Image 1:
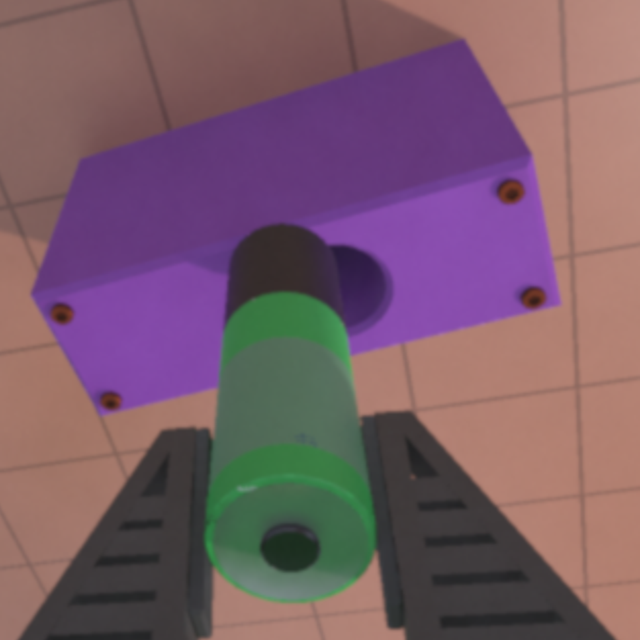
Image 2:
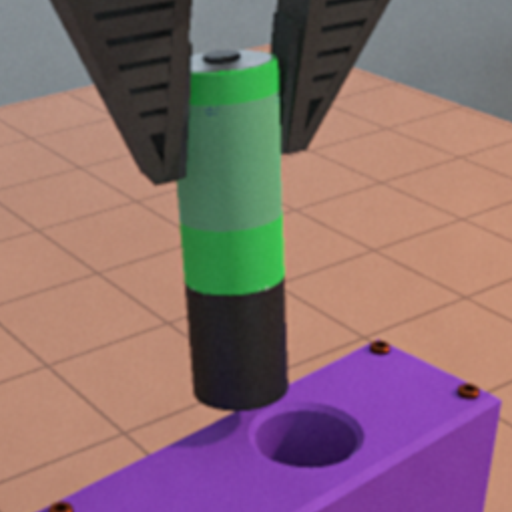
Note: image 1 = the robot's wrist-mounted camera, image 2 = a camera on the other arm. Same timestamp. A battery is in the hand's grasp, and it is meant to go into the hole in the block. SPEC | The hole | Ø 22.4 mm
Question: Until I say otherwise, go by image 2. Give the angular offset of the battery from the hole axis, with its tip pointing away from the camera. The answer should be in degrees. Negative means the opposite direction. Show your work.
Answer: Tip at (240, 390)
50 mm back along its center line: (227, 164)
If it were straight, that would be at (243, 172)
The difference has a component of 9.5 px away from the camera
At about 1.95 px/mm, that's 9.5 / 1.95 = 4.9 mm
Its back end leans asin(4.9 / 50) = 6° that way, so its tip points towards the camera
Answer: -6

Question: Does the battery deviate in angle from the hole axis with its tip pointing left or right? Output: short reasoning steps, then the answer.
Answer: Tip at (240, 390)
50 mm back along its center line: (227, 164)
If it were straight, that would be at (243, 172)
The difference has a component of 16.5 px left
At about 5.1 px/mm, that's 16.5 / 5.1 = 3.2 mm
Its back end leans asin(3.2 / 50) = 4° that way, so its tip points right
Answer: right

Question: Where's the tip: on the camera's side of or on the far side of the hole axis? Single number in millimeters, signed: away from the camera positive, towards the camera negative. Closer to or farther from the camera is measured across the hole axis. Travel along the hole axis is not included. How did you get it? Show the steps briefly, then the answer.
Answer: Image 2: tip at (240, 390), hole at (306, 433)
Image 1: tip at (282, 271), hole at (332, 292)
Let g be the gap along the axis, d the offset away from image 2's camera, and s the offset to the right in image 2
s ≈ -14.5 mm
In image 2 it looks 8.7 mm out along the axis: 0.82 g + 0.57 d + 0.02 s = 8.7
In image 1 it looks -5.2 mm out along the axis: 0.6 g - 0.66 d + 0.46 s = -5.2
Solving: g = 7.7 mm, d = 4.7 mm
Answer: 4.7

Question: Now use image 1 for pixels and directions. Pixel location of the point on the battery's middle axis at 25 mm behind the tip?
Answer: (284, 341)

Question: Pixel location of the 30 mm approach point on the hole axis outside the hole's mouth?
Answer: (345, 392)

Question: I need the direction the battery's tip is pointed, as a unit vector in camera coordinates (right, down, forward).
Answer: [0.07, -0.43, 0.90]

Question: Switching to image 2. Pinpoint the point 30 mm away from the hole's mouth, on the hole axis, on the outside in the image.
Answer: (312, 312)

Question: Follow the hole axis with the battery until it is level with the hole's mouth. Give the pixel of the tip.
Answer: (240, 419)

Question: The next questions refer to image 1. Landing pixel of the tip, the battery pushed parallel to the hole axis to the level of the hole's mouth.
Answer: (281, 249)
